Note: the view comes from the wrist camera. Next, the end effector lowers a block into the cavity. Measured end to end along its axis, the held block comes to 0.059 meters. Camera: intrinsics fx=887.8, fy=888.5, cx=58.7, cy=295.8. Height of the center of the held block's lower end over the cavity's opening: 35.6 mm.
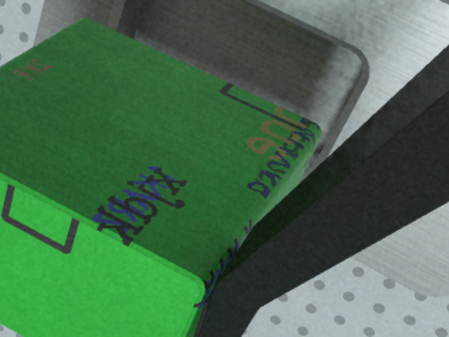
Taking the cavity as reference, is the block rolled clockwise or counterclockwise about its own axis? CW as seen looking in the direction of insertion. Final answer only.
counterclockwise

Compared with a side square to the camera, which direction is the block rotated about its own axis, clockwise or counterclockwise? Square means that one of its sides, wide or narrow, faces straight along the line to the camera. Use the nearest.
counterclockwise

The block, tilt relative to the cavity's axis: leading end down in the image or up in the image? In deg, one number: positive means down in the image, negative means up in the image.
0

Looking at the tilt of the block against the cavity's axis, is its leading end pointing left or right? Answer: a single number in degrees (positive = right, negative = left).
-1

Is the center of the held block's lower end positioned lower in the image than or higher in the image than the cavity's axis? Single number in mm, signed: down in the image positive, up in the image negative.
0

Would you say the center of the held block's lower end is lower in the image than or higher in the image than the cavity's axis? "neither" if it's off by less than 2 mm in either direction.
neither

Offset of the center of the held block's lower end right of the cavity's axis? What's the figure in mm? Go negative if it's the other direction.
5

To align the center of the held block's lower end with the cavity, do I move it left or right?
left
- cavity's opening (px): [222, 69]
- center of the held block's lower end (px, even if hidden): [177, 128]
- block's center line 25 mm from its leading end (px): [122, 179]
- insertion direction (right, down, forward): [0.50, -0.49, 0.71]
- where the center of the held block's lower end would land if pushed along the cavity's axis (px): [240, 72]
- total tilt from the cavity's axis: 1°
